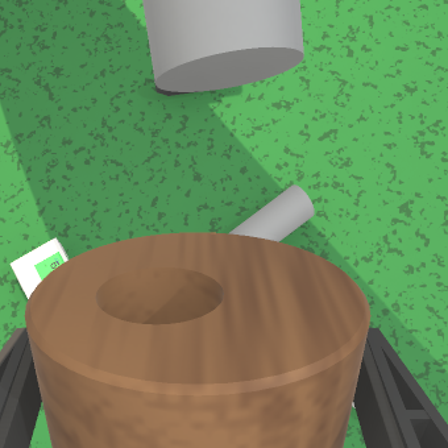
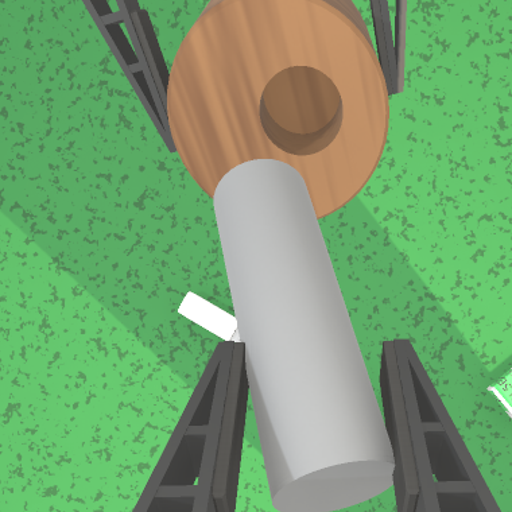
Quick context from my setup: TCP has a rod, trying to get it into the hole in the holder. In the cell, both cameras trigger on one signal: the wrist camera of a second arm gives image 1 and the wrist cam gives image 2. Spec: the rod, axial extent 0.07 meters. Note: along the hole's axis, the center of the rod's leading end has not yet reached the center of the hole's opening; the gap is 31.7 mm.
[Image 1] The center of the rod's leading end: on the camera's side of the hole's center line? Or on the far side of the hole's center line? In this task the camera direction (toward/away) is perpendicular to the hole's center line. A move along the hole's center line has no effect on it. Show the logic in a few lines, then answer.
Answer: Image 1: leading end at (228, 72), hole at (160, 293)
Image 2: leading end at (261, 200), hole at (301, 113)
Let g be the gap along the axis, d the offset away from image 1's camera, and s the offset to the right in image 1
s ≈ 10.8 mm
In image 1 it looks 30.8 mm out along the axis: 0.9 g + 0.44 d - 0.03 s = 30.8
In image 2 it looks 18.0 mm out along the axis: 0.3 g + 0.91 d + 0.28 s = 18.0
Solving: g = 31.6 mm, d = 6.0 mm
Answer: Far side

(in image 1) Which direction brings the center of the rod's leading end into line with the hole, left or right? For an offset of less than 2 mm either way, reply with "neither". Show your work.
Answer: Leading end at (228, 72), hole at (160, 293)
Gap along the axis ≈ 31.7 mm
Pushed straight in, it lands at (222, 277)
Its miss has a component of 62.6 px right
Scale that way ≈ 5.78 px/mm
Offset = 62.6 / 5.78 = 10.8 mm
Answer: Left

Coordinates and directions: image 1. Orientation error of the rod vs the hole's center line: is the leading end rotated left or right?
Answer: Right

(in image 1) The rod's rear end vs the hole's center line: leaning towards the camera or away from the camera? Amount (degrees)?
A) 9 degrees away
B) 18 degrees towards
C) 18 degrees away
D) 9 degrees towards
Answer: C
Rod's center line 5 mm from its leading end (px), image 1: (224, 32)
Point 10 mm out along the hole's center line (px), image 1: (157, 235)
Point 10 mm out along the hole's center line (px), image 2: (300, 126)
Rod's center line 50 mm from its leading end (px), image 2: (309, 386)
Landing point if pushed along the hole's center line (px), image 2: (268, 147)
